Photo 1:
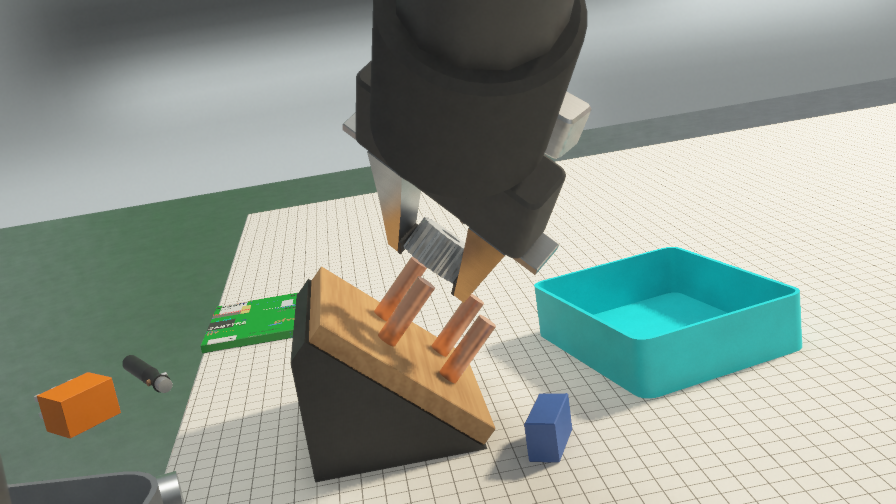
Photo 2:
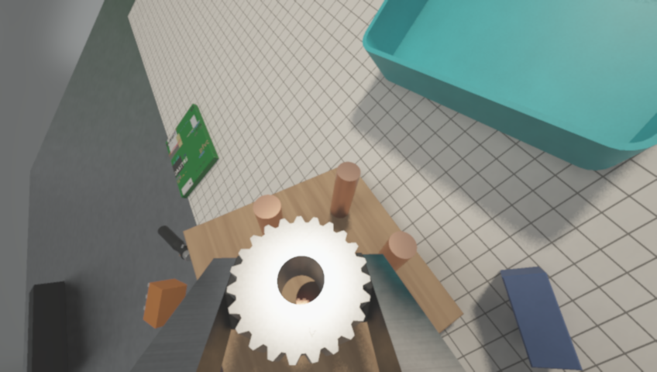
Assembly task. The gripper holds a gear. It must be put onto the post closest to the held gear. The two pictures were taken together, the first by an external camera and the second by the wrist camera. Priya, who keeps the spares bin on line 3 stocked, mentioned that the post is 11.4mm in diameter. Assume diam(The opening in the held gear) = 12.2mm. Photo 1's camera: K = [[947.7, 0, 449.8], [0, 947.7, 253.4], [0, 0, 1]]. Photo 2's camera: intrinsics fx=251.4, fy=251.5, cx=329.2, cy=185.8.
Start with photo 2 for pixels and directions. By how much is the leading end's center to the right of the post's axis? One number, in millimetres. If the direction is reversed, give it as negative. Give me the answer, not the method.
-3.8
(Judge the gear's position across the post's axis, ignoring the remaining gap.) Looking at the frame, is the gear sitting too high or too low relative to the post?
Too low
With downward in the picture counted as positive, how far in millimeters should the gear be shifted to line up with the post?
-0.6 mm
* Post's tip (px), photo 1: x=426, y=282
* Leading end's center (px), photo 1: x=430, y=264
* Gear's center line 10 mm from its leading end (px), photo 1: x=441, y=249
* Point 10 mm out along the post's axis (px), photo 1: x=437, y=267
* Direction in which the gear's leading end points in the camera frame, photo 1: [-0.59, 0.80, 0.11]
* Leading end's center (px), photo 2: x=301, y=295
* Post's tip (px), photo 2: x=312, y=298
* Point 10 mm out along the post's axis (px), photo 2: x=313, y=292
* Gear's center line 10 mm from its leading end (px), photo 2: x=301, y=287
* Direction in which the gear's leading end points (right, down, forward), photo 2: [-0.09, 0.57, 0.81]
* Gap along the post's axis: 9.0 mm
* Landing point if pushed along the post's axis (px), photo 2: x=301, y=300
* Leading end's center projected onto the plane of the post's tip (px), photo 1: x=420, y=278
